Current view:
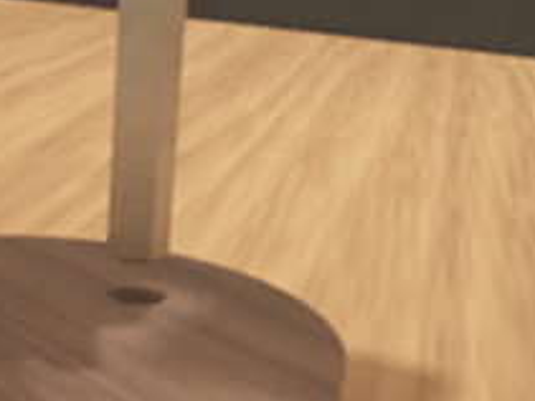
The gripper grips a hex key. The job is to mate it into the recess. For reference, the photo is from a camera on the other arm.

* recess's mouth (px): [136, 294]
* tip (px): [137, 255]
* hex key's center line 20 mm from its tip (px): [145, 127]
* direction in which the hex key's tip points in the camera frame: [-0.08, 0.95, 0.31]
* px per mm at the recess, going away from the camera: 2.1
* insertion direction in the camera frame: [-0.09, 0.94, 0.32]
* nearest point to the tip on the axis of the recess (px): [140, 250]
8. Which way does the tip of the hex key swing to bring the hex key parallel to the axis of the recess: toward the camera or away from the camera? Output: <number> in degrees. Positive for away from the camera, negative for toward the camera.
1
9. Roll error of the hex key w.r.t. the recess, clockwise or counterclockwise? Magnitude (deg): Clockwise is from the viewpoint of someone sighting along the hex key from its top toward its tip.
14° clockwise
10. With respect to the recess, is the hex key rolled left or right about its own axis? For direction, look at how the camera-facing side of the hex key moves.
left
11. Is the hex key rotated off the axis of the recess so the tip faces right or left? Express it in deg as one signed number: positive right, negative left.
1
